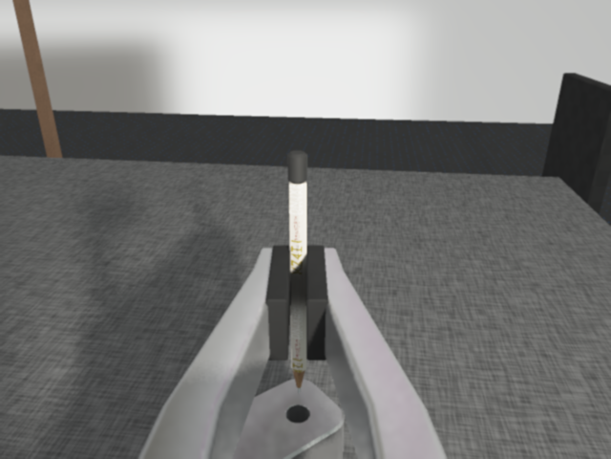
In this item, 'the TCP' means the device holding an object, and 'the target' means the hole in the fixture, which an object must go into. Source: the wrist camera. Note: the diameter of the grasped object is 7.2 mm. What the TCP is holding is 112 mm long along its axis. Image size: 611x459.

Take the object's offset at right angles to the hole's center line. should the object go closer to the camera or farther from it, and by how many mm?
closer to the camera, 12 mm

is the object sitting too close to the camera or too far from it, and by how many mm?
too far from the camera, 12 mm
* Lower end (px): (298, 392)
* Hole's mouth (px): (297, 413)
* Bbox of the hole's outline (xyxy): [285, 404, 309, 422]
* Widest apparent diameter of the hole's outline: 24 px
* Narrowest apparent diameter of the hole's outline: 18 px

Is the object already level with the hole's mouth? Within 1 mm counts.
Yes
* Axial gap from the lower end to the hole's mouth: 0 mm
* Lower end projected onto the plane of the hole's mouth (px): (298, 393)
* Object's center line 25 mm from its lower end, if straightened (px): (298, 348)
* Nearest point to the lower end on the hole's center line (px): (297, 413)
